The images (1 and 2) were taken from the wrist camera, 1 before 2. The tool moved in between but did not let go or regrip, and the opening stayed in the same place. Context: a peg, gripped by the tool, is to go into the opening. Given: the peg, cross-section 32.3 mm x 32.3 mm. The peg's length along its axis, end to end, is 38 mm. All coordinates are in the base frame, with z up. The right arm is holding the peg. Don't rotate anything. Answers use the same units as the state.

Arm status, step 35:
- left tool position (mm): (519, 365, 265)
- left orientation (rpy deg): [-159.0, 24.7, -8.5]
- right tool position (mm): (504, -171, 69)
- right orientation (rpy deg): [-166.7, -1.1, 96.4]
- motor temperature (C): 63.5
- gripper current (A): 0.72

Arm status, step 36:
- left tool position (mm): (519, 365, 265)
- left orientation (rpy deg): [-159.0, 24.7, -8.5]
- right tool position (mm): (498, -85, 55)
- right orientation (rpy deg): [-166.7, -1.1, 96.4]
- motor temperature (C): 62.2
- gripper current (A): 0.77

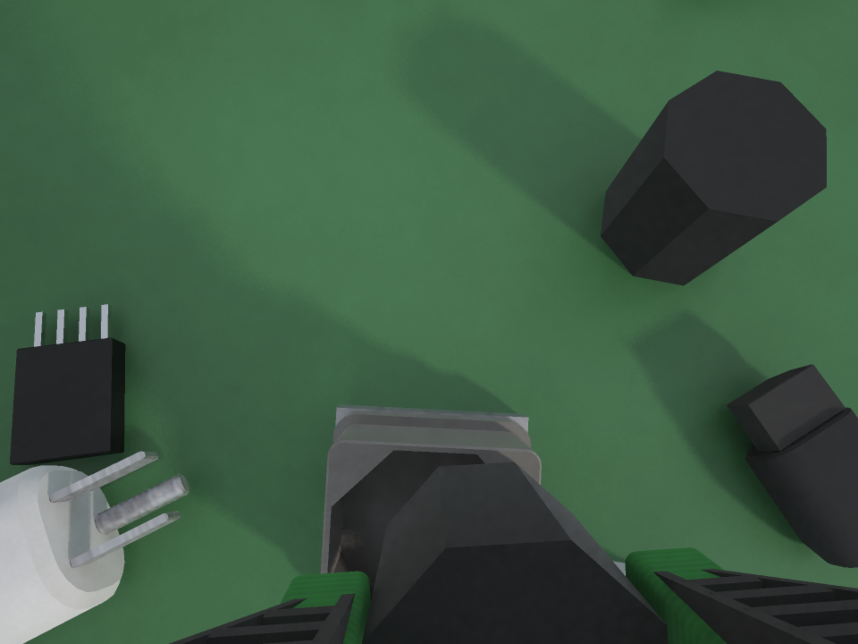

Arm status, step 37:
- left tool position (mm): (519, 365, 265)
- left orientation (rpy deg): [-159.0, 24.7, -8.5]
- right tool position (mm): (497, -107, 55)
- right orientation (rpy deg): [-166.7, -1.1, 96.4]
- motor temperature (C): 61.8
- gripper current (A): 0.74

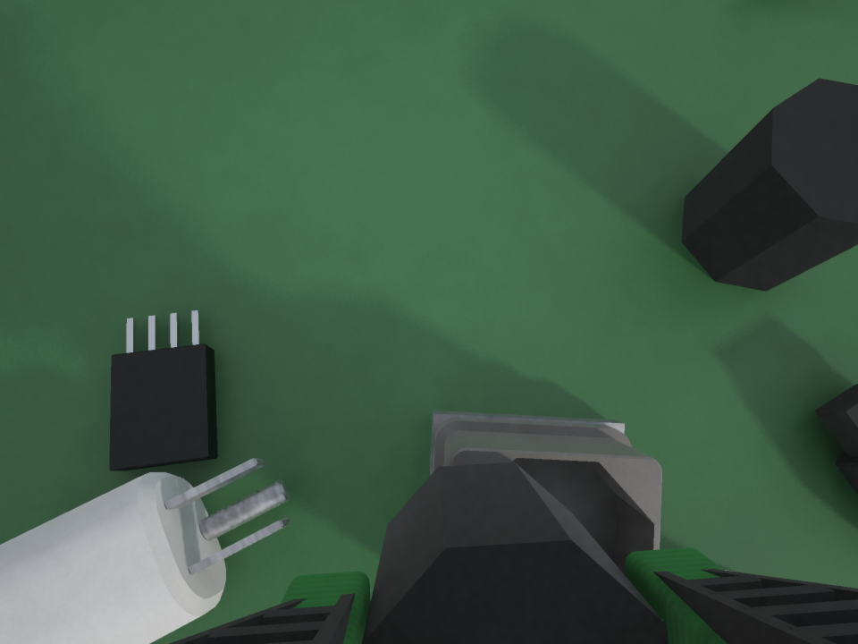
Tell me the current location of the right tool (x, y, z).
(497, -107, 55)

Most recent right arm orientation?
[-166.7, -1.1, 96.4]

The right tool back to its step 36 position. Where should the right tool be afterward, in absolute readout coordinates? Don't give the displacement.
(498, -85, 55)

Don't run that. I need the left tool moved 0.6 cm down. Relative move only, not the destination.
(0, 0, -6)
